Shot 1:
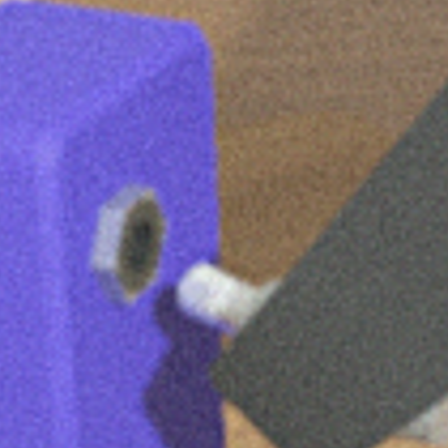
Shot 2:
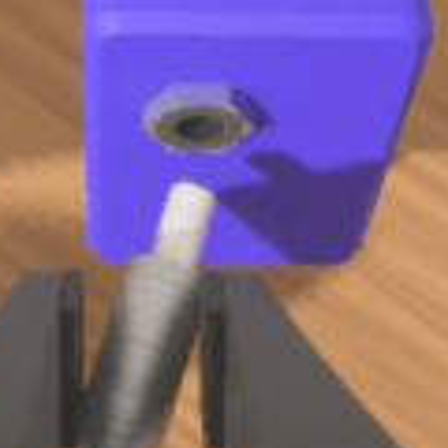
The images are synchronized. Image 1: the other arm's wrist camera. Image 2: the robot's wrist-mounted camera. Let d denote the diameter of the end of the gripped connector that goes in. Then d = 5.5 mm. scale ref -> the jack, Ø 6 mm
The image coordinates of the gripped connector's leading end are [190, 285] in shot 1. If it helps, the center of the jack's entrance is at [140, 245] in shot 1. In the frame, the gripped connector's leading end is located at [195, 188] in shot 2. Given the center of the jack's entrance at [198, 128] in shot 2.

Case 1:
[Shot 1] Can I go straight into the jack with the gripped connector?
Not yet. Tilt the gripped connector's back end 13 deg up in the image and 12 deg away from the camera, pivoting on its tip. Move the gripped connector 3.3 mm up in the image and 1.5 mm towards the camera. Then push it straight in.
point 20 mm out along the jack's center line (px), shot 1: [308, 276]
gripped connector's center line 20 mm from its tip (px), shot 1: [330, 356]
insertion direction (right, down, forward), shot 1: [-0.91, -0.17, 0.38]
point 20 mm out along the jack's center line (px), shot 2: [201, 285]
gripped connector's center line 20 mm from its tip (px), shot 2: [146, 347]
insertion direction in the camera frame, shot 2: [0.01, -0.85, 0.52]
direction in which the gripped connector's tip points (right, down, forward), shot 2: [0.30, -0.86, 0.41]
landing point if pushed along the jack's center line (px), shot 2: [195, 143]
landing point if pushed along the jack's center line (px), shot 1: [141, 276]
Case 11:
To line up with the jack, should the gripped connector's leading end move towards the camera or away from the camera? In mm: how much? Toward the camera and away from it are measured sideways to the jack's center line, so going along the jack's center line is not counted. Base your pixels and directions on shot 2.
3.6 mm towards
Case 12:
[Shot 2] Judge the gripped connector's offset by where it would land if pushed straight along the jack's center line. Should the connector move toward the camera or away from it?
toward
